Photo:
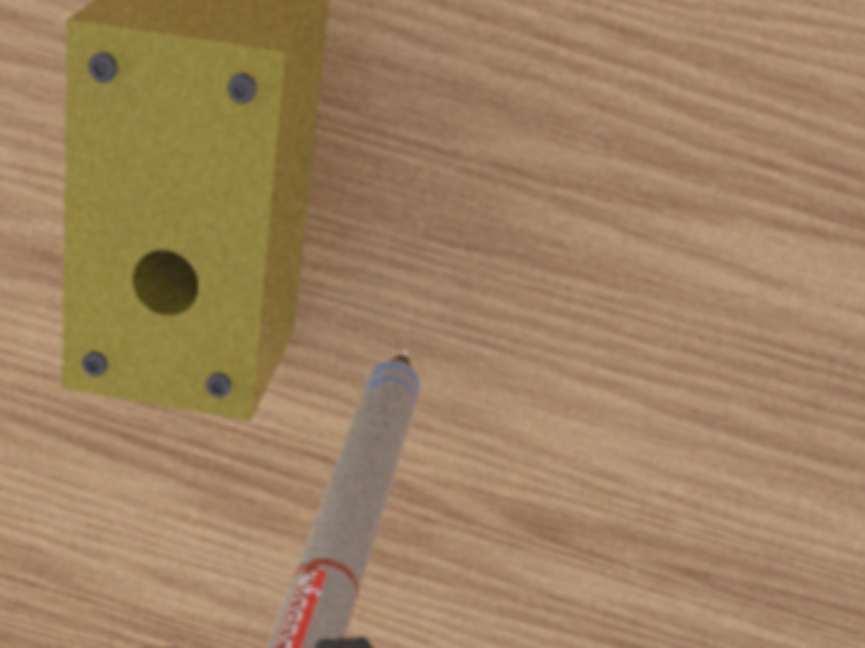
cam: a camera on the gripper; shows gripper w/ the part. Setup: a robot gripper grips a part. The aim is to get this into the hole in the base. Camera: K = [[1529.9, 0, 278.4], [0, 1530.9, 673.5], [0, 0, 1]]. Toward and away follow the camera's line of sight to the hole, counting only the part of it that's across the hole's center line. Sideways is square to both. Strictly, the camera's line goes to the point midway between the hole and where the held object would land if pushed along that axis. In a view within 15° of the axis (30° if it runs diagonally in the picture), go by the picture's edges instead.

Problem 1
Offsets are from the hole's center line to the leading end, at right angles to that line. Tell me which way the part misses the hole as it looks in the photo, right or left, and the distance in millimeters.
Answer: Right, 36.3 millimeters

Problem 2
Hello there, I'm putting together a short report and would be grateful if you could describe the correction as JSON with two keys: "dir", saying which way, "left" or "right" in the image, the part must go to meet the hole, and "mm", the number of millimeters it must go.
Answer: {"dir": "left", "mm": 36.3}
